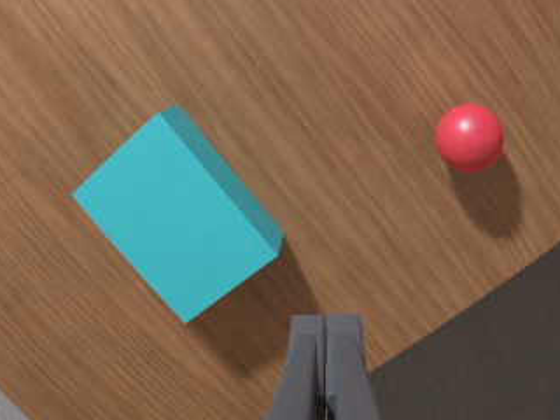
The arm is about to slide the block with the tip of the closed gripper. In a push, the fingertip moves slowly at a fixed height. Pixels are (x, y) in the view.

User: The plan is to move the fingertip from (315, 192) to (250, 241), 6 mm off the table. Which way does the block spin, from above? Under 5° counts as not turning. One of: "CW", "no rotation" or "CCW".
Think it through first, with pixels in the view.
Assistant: In the view, it goes mostly left.
The center of mass is at (179, 214). Projected to the push's height, it's at (185, 207).
The push's line passes below the center of mass.
Pushing left, below the center of mass, turns it clockwise.
Answer: CW
